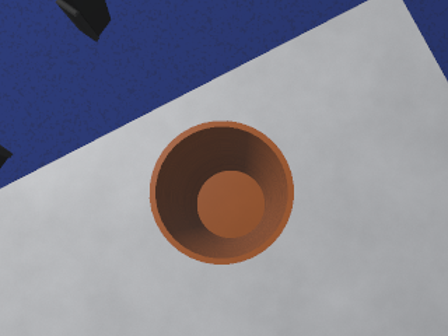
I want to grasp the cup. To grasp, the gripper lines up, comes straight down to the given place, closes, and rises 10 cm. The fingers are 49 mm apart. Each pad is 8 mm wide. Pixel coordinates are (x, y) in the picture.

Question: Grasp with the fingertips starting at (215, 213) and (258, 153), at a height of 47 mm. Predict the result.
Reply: A finger hits the cup on the way in.
